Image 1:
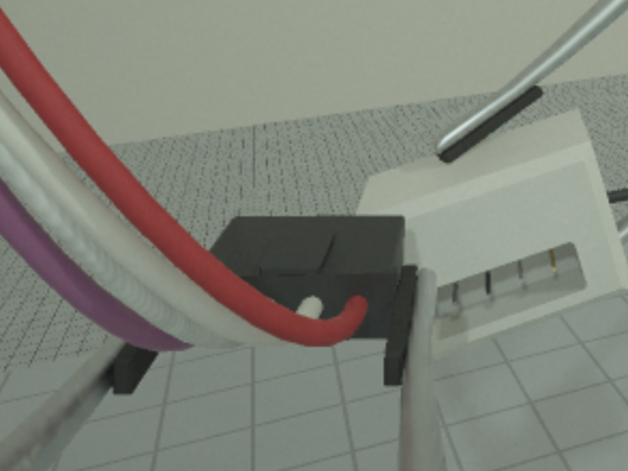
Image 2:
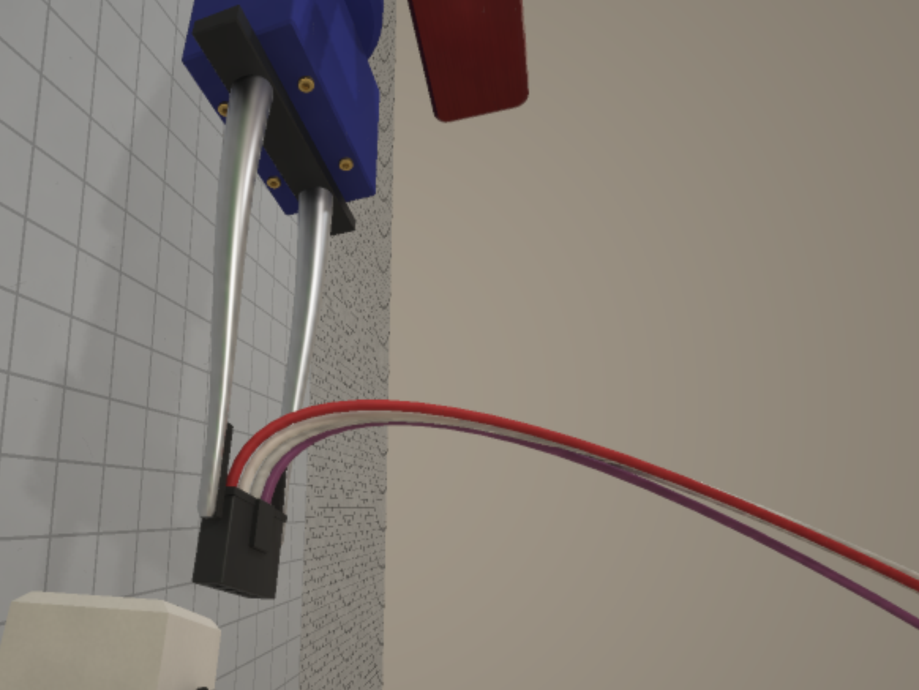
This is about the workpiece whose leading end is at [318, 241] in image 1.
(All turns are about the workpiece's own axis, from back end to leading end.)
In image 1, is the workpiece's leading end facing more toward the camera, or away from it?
Away
